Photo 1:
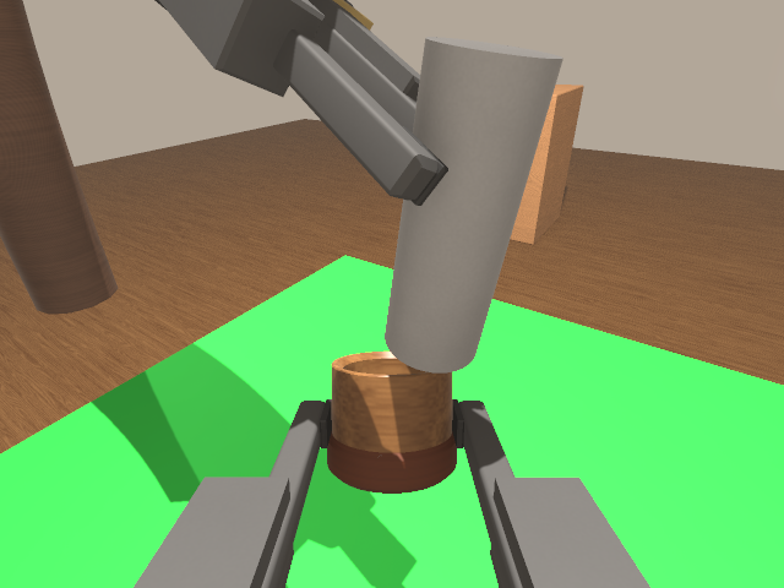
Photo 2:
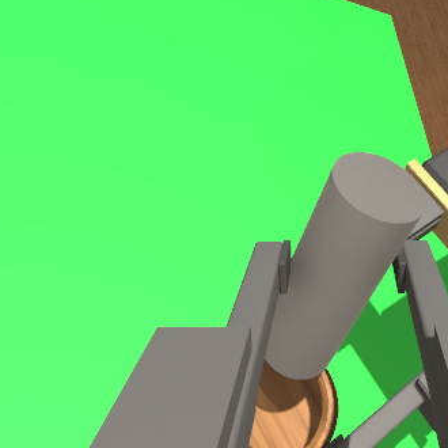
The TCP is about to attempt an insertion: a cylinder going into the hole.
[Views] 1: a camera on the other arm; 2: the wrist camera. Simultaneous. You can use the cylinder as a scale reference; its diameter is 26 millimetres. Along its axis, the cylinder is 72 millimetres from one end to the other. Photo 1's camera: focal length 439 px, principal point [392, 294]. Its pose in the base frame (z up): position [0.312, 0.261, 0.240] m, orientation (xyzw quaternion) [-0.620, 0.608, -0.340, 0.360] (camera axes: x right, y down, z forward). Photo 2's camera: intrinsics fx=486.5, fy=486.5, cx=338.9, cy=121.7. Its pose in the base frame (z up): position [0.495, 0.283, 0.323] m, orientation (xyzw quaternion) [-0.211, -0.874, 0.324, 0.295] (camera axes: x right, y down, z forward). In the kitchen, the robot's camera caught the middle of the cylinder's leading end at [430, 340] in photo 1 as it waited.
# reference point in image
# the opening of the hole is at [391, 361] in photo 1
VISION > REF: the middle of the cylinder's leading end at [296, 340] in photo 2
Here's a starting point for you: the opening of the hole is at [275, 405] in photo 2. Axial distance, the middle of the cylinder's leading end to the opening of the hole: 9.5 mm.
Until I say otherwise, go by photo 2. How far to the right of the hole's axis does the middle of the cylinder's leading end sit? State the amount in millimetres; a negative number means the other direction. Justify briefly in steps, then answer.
Leading end at [296, 340], hole at [275, 405]
Gap along the axis ≈ 9.5 mm
Pushed straight in, it lands at [298, 344]
Its miss has a component of 20.6 px to the right
Scale that way ≈ 2.93 px/mm
Offset = 20.6 / 2.93 = 7.0 mm
Final answer: 7.0
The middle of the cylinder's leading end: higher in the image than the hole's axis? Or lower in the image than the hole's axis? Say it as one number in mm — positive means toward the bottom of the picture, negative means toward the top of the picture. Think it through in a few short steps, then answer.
Leading end at [296, 340], hole at [275, 405]
Gap along the axis ≈ 9.5 mm
Pushed straight in, it lands at [298, 344]
Its miss has a component of 60.9 px toward the top of the picture
Scale that way ≈ 3.3 px/mm
Offset = 60.9 / 3.3 = 18.5 mm
Final answer: -18.5
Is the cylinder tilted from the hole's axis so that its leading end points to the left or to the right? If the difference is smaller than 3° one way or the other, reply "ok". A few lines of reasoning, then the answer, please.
Leading end at [296, 340]
50 mm back along its center line: [349, 242]
If it were straight, that would be at [280, 310]
The difference has a component of 65.7 px to the right
At about 3.79 px/mm, that's 65.7 / 3.79 = 17.3 mm
Its back end leans asin(17.3 / 50) = 20° that way, so its leading end points to the left
Final answer: Left
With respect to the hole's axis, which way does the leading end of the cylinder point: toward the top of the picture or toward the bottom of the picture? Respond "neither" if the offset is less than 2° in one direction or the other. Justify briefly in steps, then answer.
Leading end at [296, 340]
50 mm back along its center line: [349, 242]
If it were straight, that would be at [280, 310]
The difference has a component of 75.6 px toward the top of the picture
At about 3.84 px/mm, that's 75.6 / 3.84 = 19.7 mm
Its back end leans asin(19.7 / 50) = 23° that way, so its leading end points toward the bottom of the picture
Final answer: Down
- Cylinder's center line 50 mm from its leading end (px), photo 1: [468, 163]
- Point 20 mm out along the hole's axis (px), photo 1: [391, 299]
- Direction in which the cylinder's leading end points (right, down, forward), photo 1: [-0.12, 0.82, 0.55]
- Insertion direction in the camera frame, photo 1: [0.00, 1.00, 0.05]
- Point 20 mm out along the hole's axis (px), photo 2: [267, 403]
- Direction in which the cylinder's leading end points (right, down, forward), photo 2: [-0.34, 0.79, 0.52]
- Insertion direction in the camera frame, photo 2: [0.01, 0.53, 0.85]
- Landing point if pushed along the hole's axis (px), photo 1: [430, 373]
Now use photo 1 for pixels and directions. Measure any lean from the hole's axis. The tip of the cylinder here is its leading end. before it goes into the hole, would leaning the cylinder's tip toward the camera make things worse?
no
